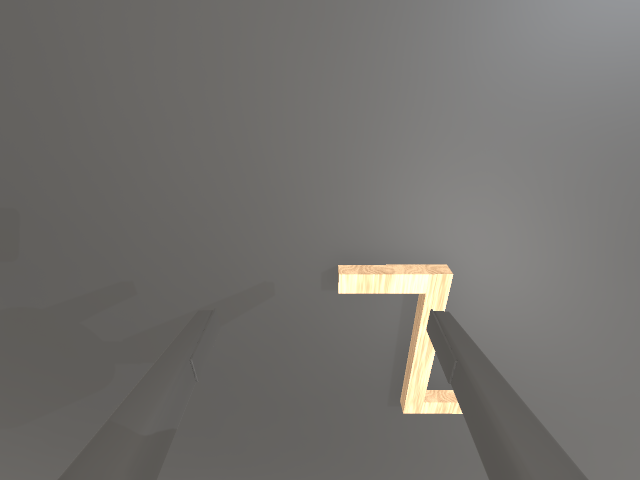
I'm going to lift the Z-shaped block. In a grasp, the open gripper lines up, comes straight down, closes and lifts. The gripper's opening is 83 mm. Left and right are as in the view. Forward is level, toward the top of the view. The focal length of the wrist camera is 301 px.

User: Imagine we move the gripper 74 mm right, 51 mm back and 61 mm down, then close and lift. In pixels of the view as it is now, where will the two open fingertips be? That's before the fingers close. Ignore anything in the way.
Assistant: [372, 314] and [500, 314]

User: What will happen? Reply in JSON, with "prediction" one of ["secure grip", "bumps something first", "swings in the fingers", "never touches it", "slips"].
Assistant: {"prediction": "never touches it"}
